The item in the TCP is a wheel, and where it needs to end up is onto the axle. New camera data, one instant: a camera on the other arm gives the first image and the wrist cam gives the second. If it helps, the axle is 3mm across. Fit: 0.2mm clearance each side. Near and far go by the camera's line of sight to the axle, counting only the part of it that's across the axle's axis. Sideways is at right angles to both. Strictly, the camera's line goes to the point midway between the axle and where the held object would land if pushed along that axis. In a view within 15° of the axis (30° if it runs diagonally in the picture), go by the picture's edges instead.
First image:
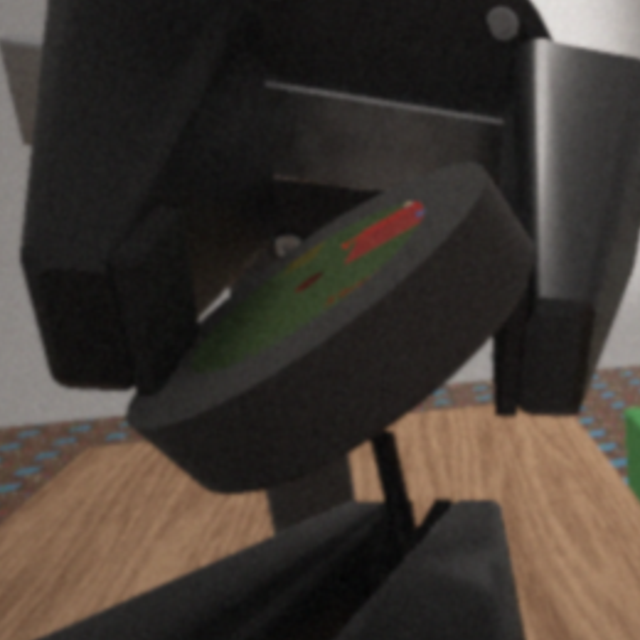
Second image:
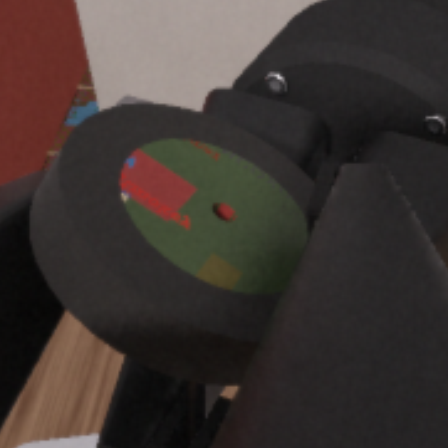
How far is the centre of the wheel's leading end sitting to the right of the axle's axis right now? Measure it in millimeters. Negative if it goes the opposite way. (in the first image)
0.8
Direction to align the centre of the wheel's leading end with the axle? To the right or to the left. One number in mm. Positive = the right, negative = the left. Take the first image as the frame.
-0.8
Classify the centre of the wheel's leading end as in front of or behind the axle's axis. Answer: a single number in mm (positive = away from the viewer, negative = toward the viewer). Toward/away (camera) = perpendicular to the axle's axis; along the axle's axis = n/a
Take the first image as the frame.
-4.4
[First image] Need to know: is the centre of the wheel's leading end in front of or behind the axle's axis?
in front
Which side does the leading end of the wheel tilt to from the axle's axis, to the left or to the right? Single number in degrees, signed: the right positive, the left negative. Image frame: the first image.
27
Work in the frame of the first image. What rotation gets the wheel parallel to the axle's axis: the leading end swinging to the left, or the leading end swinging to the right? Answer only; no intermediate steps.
left
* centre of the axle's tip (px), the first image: (382, 436)
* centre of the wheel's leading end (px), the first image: (371, 353)
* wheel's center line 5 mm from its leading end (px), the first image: (338, 316)
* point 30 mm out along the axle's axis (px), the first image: (322, 175)
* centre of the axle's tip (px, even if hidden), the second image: (194, 347)
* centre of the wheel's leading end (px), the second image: (191, 258)
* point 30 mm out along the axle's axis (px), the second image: (192, 168)
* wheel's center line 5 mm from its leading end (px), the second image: (208, 233)
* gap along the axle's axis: 12.4 mm
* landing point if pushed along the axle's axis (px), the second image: (191, 325)
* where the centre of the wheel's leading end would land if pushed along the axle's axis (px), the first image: (393, 452)
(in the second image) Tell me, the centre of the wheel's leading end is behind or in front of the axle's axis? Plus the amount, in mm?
4.5 mm behind
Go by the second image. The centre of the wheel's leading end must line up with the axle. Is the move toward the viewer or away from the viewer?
toward
